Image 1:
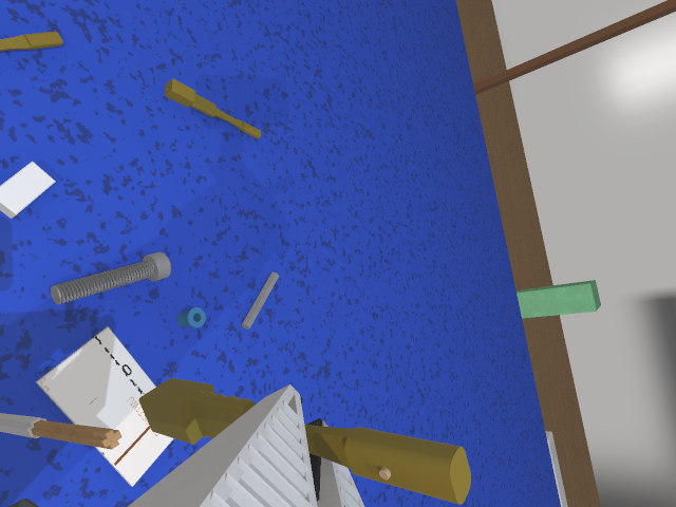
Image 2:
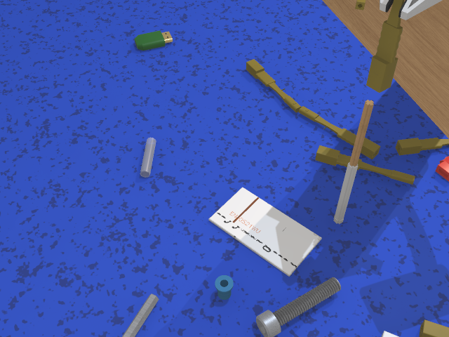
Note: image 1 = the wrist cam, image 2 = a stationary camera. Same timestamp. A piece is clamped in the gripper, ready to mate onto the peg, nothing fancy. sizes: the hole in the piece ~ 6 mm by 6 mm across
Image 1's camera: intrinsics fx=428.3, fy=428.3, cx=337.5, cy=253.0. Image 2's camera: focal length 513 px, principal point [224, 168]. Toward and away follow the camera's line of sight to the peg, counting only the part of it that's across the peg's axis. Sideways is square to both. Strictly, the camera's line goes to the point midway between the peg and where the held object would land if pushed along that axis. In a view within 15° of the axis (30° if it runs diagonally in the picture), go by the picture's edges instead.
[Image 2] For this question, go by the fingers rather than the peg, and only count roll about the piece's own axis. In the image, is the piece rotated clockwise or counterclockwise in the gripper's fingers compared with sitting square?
clockwise
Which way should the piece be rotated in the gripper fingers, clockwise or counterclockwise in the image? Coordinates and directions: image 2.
Counterclockwise
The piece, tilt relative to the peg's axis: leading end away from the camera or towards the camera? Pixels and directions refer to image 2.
towards
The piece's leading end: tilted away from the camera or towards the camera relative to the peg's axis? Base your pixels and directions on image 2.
towards
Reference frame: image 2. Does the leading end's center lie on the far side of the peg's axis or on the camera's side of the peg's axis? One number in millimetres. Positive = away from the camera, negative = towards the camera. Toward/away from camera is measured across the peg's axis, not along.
-10.8
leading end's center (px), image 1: [162, 404]
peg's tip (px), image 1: [112, 439]
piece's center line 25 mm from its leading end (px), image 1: [211, 415]
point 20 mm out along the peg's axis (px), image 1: [145, 444]
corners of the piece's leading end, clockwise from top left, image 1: [137, 398], [171, 376], [185, 409], [152, 432]
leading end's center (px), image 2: [378, 86]
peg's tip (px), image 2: [369, 102]
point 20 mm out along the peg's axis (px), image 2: [375, 79]
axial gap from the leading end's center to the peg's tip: 23.3 mm
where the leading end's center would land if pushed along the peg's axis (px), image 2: [370, 113]
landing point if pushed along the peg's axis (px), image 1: [124, 402]
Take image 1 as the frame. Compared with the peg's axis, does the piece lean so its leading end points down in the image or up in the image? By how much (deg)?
5.4 degrees up
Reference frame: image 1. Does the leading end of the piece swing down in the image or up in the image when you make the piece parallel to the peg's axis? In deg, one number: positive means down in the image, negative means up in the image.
5.4
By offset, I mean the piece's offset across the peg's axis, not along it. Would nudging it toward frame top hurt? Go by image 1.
Yes
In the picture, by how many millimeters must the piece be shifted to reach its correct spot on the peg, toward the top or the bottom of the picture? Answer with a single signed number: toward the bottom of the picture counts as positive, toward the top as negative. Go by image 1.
+11.1 mm
